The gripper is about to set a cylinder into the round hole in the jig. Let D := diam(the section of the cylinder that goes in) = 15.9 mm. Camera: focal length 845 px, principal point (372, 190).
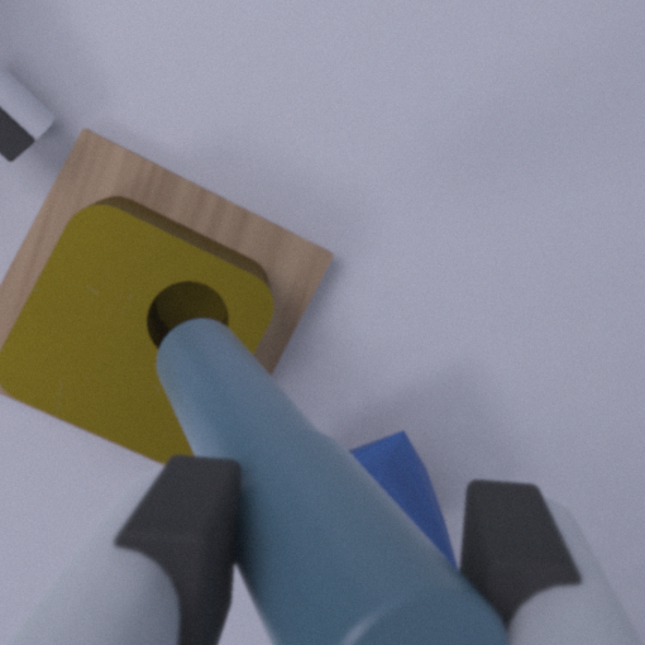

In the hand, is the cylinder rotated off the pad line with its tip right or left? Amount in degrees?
Left, 23°

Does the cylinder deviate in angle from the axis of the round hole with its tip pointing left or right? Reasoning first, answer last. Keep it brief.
Tip at (199, 360)
50 mm back along its center line: (268, 465)
If it were straight, that would be at (183, 460)
The difference has a component of 84.9 px right
At about 7.7 px/mm, that's 84.9 / 7.7 = 11.0 mm
Its rear end leans asin(11.0 / 50) = 13° that way, so its tip points left
Final answer: Left

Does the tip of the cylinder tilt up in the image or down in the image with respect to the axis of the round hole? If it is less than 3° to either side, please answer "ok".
ok

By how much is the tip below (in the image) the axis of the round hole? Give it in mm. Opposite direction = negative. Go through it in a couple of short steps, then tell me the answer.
Tip at (199, 360), round hole at (188, 320)
Gap along the axis ≈ 42.6 mm
Pushed straight in, it lands at (206, 313)
Its miss has a component of 7.2 px up in the image
Scale that way ≈ 4.16 px/mm
Offset = 7.2 / 4.16 = 1.7 mm
Final answer: -1.7

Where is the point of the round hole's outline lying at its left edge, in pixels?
(146, 322)

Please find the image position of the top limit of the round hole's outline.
(187, 281)
